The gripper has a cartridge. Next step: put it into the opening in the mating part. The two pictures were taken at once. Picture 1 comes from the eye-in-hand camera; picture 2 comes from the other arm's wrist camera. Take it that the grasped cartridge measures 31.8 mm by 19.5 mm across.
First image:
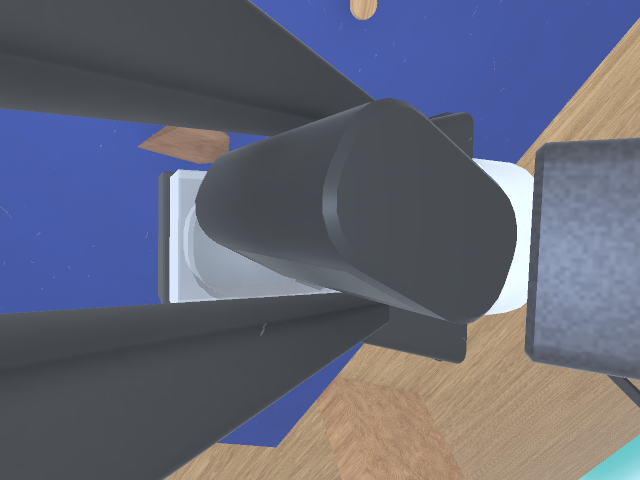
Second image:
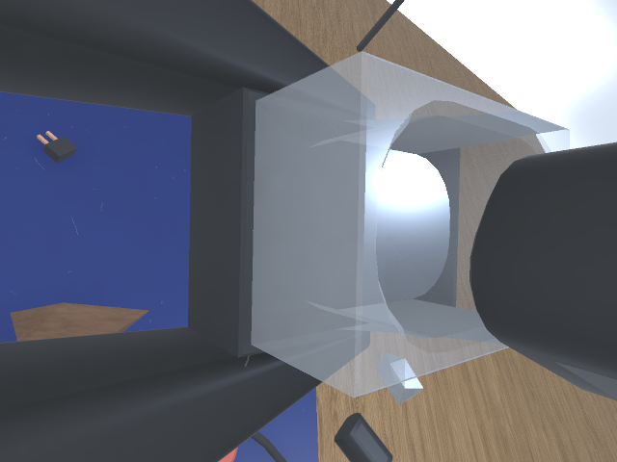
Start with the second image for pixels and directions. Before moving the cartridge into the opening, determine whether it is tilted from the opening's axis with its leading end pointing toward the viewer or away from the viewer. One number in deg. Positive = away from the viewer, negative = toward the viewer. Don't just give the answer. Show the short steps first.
If it were straight, the cartridge would be seen about 69° from end-on
It's seen about 61° from end-on
Its back end leans 69 - 61 = 8° toward the viewer, so its leading end points away from the viewer
Answer: +8

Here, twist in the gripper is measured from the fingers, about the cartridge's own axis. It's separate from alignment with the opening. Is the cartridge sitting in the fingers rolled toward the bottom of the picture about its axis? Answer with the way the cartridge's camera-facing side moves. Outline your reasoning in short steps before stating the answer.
Across its leading end, its midline runs from [538, 355] to [581, 211]
Square in the fingers, that would run from [558, 359] to [562, 202]
So it's rolled about 26° toward the top of the picture
Answer: no

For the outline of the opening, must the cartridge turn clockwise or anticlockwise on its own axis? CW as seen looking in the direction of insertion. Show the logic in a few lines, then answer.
Across its leading end, its midline runs from [538, 355] to [581, 211]
Matched to the opening, that would run from [558, 359] to [562, 202]
So it's rolled about 26° clockwise
Answer: anticlockwise

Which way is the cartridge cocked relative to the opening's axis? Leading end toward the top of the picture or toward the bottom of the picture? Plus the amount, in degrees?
0°

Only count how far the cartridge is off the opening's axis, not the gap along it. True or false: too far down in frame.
True

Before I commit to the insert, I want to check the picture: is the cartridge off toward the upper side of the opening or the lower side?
It's off toward the lower side in the picture.

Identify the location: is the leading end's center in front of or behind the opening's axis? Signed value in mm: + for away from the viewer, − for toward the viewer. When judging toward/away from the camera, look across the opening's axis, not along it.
+4.0

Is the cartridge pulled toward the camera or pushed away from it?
pushed

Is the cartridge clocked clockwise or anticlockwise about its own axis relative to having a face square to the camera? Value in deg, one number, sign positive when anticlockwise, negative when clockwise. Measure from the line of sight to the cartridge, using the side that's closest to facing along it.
-19
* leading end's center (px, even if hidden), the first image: [270, 217]
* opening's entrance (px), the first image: [277, 243]
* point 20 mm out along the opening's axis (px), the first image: [313, 249]
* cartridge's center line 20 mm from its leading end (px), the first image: [322, 218]
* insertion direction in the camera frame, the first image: [-0.42, -0.05, 0.91]
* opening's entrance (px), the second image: [492, 228]
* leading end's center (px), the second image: [560, 280]
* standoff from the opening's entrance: 6.0 mm
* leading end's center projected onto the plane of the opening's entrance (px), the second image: [506, 274]
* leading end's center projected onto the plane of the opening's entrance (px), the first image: [261, 217]

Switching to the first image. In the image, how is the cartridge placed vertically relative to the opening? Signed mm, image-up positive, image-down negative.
+5.4 mm

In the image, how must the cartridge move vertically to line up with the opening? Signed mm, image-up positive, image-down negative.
-5.4 mm
